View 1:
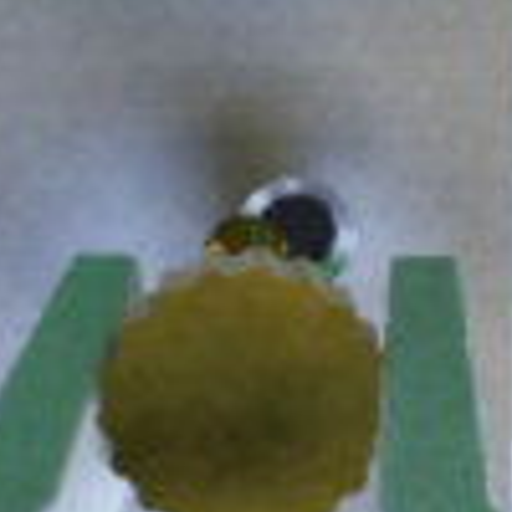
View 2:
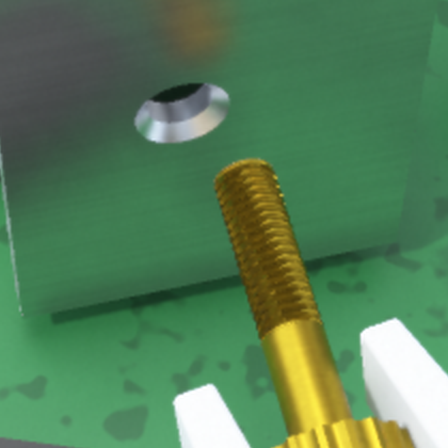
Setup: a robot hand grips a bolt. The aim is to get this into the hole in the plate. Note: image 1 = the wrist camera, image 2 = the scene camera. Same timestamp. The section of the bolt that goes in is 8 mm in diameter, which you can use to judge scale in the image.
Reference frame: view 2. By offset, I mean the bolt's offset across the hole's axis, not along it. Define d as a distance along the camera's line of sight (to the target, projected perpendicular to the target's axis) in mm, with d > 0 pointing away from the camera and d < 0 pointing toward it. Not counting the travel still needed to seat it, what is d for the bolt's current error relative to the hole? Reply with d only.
1.8
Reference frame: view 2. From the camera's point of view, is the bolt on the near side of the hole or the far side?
The far side.
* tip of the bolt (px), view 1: (245, 252)
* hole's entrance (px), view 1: (296, 236)
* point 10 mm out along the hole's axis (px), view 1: (300, 258)
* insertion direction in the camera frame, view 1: [-0.13, -0.28, 0.95]
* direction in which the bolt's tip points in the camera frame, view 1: [-0.14, -0.28, 0.95]
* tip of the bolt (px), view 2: (243, 176)
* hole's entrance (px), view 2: (182, 113)
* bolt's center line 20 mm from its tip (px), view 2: (285, 311)
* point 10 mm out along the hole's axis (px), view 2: (201, 177)
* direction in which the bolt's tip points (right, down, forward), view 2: [-0.23, -0.82, 0.53]
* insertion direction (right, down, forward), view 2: [-0.24, -0.82, 0.53]
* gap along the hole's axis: 10.5 mm
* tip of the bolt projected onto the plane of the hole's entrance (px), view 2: (222, 109)
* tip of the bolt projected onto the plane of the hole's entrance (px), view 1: (245, 229)
